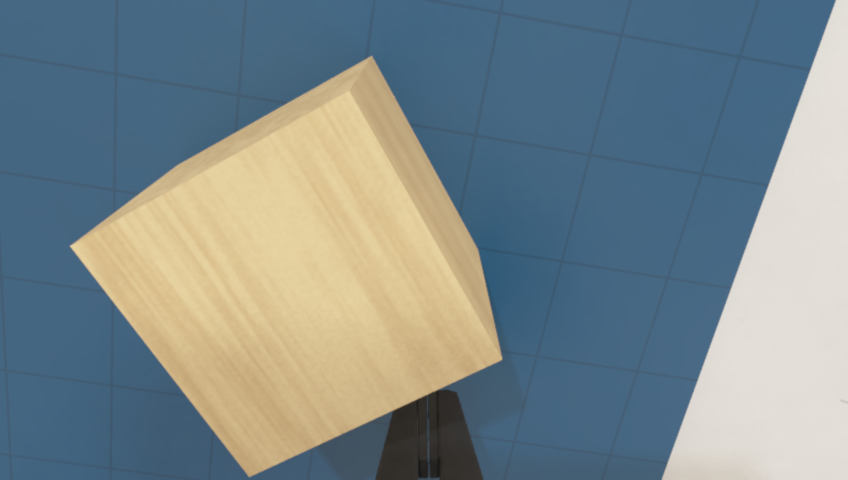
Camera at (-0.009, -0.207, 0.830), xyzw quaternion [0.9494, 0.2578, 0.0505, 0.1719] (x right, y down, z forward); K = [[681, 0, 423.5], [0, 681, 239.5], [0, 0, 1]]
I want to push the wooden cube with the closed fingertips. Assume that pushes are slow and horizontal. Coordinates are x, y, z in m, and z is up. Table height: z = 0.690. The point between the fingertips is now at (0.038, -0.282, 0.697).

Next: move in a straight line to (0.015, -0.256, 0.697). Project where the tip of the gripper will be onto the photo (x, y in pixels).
(397, 260)

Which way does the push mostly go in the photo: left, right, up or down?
up

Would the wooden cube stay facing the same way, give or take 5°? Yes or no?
No

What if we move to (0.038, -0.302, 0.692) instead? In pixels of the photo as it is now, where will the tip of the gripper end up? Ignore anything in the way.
(385, 445)

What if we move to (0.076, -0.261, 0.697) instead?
(616, 401)
